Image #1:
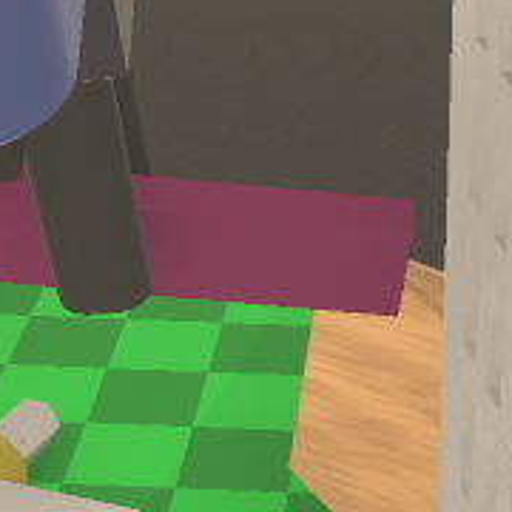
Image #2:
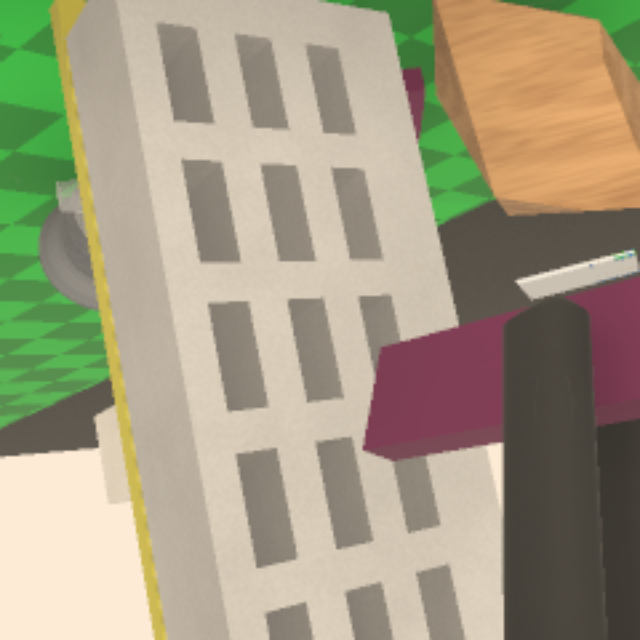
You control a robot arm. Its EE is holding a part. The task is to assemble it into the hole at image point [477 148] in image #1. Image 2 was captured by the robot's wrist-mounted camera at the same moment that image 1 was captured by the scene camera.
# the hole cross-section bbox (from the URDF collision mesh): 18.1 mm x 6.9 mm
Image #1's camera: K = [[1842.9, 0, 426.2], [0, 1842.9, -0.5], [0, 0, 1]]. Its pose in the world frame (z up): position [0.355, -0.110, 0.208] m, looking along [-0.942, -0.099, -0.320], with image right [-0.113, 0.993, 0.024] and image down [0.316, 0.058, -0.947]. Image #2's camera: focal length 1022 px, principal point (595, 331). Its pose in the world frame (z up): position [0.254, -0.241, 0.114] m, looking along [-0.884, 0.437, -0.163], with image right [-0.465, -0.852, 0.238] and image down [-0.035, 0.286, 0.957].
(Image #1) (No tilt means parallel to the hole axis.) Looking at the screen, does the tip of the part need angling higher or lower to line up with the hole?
Higher

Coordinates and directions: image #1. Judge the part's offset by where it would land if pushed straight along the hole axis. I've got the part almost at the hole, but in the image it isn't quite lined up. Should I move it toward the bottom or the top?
top

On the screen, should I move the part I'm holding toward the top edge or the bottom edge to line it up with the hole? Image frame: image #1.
top

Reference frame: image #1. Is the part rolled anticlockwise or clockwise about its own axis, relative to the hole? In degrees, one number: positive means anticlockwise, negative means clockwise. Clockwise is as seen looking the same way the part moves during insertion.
-23

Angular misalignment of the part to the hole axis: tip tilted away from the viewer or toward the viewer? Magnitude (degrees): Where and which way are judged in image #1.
Toward, 6 deg

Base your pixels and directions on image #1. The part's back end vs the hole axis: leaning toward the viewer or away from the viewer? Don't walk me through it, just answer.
Away

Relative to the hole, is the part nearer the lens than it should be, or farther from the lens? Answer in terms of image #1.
Nearer

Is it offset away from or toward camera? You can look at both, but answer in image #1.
Toward

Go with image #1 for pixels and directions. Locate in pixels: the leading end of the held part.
(406, 259)

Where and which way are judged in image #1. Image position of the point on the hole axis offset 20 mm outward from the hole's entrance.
(342, 157)

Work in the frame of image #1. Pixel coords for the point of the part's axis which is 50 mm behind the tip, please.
(47, 227)

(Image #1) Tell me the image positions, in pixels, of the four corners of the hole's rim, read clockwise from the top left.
(473, 81), (485, 98), (481, 214), (469, 194)

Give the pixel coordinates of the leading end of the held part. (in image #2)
(385, 404)

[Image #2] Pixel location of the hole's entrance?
(413, 478)

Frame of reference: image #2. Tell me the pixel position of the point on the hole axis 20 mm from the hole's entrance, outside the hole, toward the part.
(478, 456)

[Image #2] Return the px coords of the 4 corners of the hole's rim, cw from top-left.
(386, 431), (419, 426), (440, 525), (407, 533)

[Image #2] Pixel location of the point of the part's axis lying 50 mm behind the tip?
(634, 348)

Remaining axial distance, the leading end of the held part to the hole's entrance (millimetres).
13 mm

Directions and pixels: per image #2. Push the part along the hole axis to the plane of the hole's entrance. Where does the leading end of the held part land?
(348, 421)

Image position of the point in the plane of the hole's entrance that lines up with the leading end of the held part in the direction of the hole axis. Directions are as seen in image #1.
(492, 252)
